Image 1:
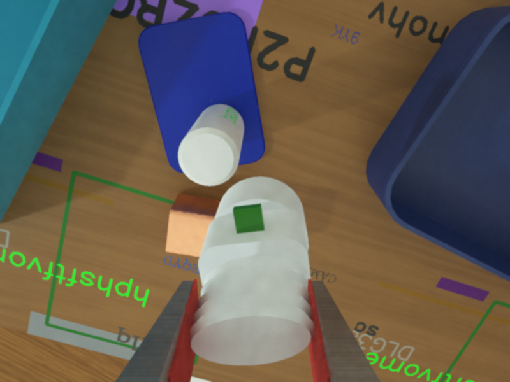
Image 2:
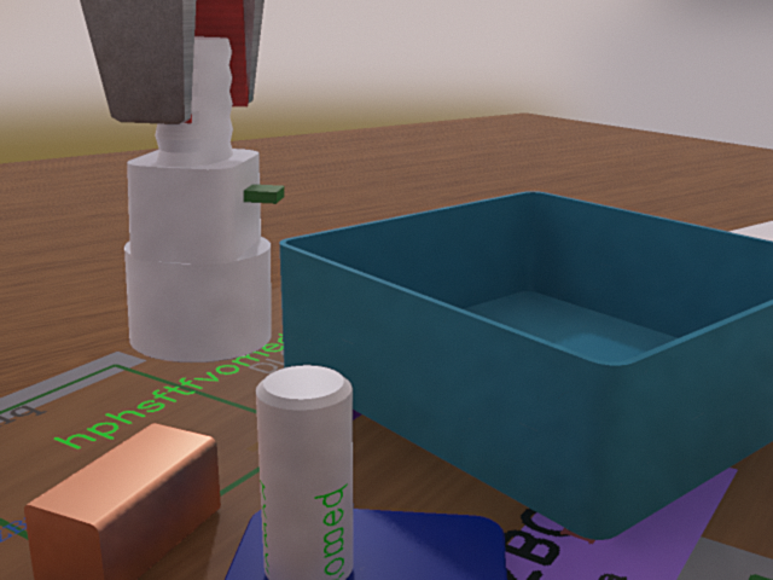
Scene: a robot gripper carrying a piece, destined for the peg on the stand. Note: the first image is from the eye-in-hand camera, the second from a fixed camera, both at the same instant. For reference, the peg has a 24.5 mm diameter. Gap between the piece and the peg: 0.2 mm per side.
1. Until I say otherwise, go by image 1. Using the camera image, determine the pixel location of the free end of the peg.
(207, 158)
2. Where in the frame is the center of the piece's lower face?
(260, 217)
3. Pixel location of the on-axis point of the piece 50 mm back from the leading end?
(253, 296)
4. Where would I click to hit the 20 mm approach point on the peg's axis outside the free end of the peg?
(201, 175)
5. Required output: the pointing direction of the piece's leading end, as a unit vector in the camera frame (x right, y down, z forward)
[0.05, -0.35, 0.94]
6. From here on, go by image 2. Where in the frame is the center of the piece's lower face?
(201, 337)
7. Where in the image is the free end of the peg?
(303, 381)
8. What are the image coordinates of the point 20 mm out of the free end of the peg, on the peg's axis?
(301, 307)
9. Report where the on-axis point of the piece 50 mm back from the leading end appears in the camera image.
(195, 118)
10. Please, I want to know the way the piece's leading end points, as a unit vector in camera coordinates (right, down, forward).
[-0.03, 0.96, 0.29]
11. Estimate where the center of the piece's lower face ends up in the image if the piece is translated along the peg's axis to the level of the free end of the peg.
(206, 409)
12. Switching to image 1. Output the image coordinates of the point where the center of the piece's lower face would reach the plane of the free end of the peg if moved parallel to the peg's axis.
(260, 198)
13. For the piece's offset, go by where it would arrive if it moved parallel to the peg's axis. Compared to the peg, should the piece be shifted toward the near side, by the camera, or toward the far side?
Toward the near side, 12.7 mm.
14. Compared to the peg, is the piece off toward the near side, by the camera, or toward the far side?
Toward the far side, 12.7 mm.
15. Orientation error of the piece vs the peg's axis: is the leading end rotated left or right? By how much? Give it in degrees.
right, 2°
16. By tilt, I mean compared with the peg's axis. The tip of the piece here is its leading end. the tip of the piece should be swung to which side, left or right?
left
